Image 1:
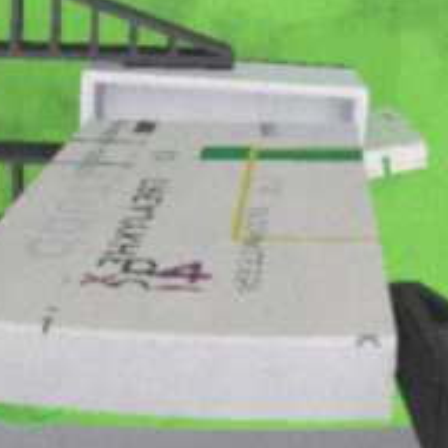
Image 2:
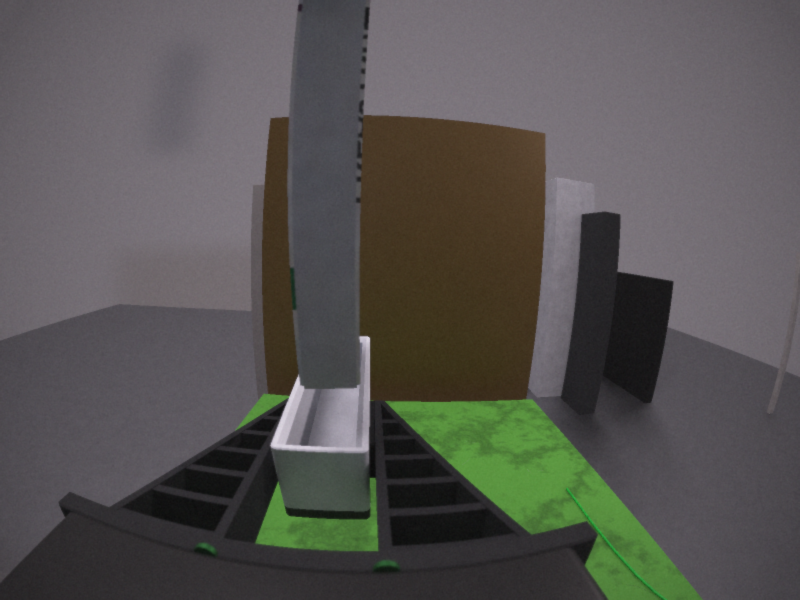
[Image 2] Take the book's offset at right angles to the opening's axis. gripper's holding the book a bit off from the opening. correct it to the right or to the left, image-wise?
to the left
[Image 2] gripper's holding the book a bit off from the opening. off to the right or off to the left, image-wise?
to the right
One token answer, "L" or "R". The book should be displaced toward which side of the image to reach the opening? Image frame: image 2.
L
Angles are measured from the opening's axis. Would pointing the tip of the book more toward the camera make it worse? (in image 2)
No
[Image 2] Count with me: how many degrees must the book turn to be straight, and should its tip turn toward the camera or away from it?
5 degrees, toward the camera.
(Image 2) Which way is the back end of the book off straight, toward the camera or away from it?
Toward the camera, by 5°.
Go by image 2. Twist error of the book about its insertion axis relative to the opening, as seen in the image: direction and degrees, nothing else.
counterclockwise 5°
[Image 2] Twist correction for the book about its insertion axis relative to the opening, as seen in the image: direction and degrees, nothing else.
clockwise 5°
